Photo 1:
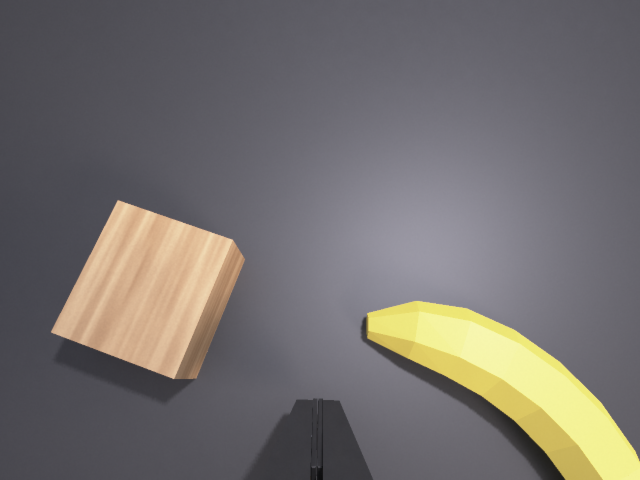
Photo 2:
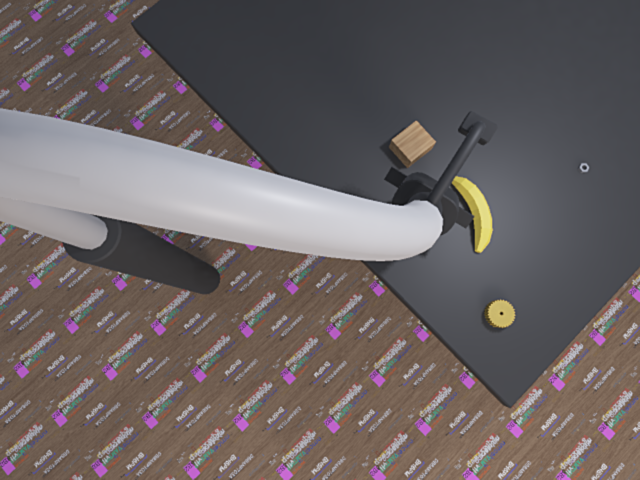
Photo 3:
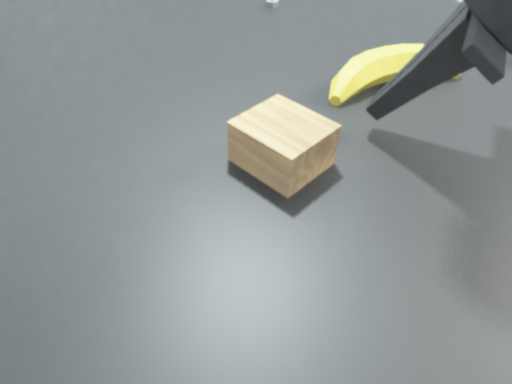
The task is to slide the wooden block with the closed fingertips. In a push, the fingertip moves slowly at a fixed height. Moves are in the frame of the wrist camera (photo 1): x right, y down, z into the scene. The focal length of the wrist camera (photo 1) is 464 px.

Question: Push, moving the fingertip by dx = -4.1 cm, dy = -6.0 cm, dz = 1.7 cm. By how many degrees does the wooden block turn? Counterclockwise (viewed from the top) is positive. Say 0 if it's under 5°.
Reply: 25

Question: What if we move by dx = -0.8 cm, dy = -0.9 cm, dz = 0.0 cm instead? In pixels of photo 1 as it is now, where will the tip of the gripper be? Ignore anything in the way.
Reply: [293, 385]

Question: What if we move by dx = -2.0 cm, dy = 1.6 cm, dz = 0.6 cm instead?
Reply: [263, 449]
